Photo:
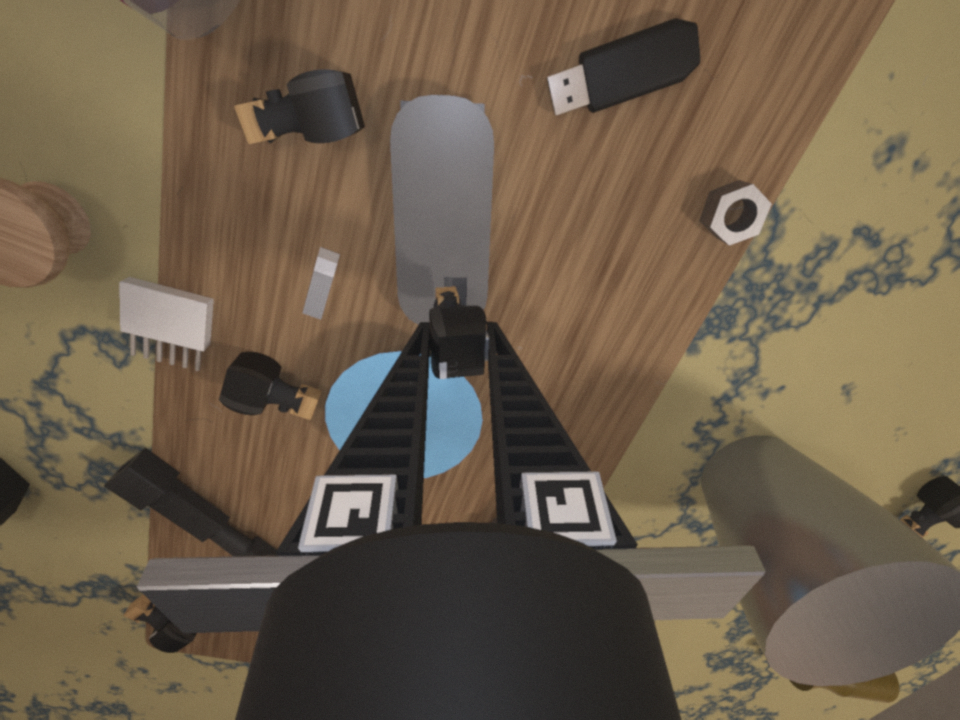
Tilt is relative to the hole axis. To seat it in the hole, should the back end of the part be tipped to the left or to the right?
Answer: left

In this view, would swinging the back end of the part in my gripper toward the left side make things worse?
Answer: No

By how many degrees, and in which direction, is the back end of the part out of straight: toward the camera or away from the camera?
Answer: 7°, away from the camera

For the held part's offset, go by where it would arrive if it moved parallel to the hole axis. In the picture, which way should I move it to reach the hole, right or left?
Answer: right

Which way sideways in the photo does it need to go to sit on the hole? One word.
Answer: right

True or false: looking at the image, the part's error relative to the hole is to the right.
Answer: False
